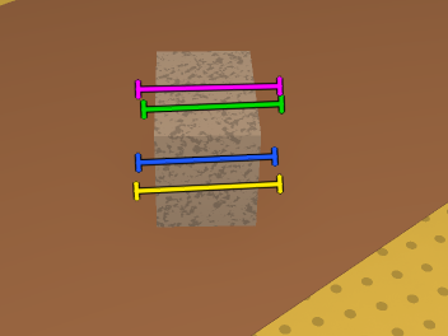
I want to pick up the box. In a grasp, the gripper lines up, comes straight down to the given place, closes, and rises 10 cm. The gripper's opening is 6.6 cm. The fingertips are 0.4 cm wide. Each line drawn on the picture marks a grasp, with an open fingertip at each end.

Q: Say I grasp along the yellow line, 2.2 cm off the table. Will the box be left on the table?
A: No.
